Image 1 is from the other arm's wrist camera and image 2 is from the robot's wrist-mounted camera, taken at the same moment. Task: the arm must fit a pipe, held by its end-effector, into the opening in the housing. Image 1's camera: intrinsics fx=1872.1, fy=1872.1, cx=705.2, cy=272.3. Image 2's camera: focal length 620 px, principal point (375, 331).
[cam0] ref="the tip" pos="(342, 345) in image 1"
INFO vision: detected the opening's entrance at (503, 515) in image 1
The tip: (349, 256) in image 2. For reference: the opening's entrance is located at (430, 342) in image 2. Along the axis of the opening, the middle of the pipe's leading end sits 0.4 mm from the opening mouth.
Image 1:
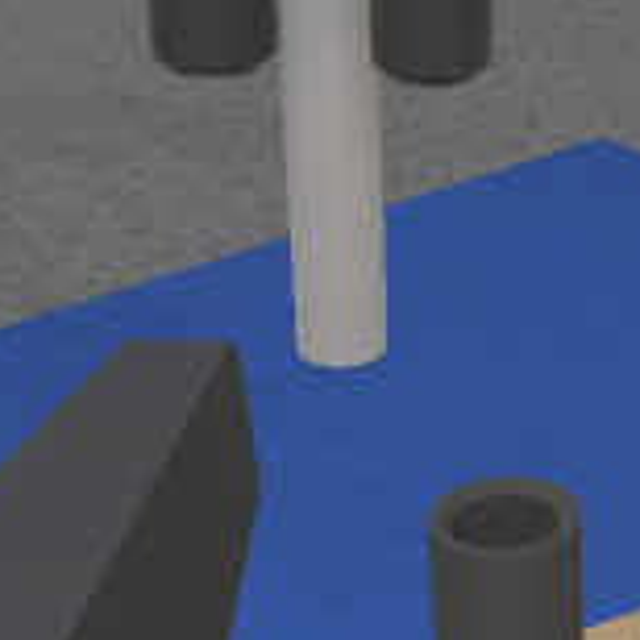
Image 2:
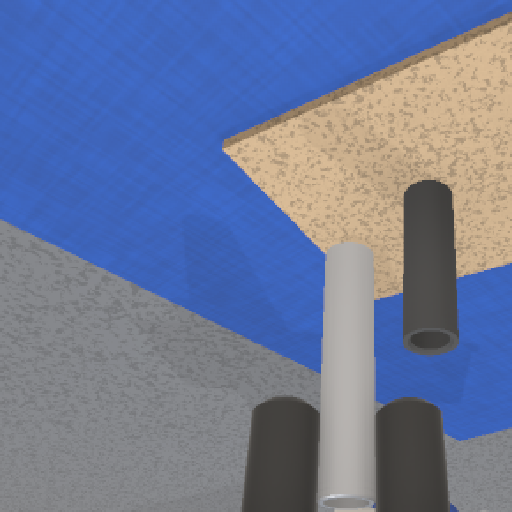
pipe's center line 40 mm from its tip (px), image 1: (327, 6)
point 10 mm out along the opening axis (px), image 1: (499, 423)
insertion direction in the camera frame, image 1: [-0.01, 0.91, 0.41]
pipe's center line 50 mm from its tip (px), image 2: (346, 496)
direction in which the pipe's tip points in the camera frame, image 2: [-0.01, -0.88, 0.47]
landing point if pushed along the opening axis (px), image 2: (349, 254)
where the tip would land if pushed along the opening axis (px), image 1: (342, 348)
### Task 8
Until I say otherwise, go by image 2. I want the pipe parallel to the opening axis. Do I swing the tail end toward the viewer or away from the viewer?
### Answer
toward
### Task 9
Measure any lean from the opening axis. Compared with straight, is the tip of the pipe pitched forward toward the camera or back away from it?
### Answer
The tip is pitched forward toward the camera.
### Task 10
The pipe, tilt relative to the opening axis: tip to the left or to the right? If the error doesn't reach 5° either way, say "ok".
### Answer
ok
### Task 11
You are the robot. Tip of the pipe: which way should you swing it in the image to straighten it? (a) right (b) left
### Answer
a
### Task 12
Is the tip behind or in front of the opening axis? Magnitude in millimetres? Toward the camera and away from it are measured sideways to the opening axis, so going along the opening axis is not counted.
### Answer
in front, 37.2 mm
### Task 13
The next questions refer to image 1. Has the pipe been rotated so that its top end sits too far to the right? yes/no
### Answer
yes
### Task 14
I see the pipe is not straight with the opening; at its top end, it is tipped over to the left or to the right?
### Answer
It is tipped to the right.
